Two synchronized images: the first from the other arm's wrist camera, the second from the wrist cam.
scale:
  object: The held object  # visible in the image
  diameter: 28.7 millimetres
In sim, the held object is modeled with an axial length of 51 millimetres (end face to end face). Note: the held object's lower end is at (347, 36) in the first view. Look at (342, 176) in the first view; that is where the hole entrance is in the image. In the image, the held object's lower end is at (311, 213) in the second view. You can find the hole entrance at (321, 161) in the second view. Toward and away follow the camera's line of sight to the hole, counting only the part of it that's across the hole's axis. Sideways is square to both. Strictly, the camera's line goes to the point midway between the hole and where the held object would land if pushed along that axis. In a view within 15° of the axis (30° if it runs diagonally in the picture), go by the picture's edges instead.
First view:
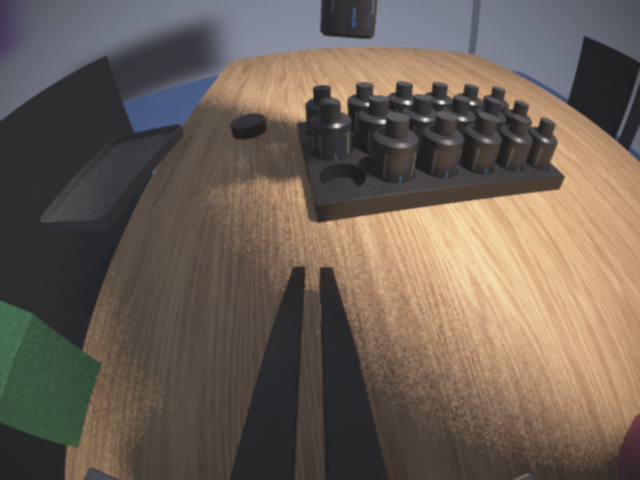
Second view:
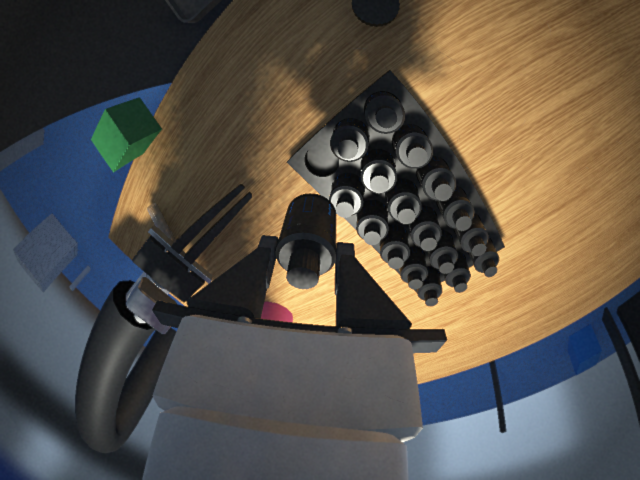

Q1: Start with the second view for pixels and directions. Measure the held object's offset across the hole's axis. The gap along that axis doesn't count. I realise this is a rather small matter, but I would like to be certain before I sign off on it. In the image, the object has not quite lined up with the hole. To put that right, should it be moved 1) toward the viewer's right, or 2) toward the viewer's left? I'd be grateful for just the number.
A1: 2
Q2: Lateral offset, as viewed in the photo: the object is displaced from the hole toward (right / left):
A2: Right
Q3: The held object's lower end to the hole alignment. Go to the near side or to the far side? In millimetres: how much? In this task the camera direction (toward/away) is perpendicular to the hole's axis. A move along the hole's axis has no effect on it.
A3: 3.4 mm to the far side
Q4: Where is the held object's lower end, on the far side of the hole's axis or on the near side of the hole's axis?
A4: near side
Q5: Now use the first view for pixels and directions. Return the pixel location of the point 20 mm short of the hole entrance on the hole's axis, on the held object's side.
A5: (342, 149)
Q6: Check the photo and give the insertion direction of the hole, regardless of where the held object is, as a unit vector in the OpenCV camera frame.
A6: [0.06, 0.67, 0.74]
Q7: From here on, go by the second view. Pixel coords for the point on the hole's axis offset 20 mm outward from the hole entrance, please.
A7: (317, 169)
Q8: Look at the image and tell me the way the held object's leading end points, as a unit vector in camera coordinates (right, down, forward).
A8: [0.05, -0.63, 0.77]
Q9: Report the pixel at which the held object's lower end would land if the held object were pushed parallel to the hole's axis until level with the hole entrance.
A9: (331, 161)
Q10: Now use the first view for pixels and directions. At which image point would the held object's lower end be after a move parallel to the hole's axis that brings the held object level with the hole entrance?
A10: (349, 169)
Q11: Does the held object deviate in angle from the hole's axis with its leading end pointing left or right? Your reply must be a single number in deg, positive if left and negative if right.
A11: 5
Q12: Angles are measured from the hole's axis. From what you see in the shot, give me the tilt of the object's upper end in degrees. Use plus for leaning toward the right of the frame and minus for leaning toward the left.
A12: 5°
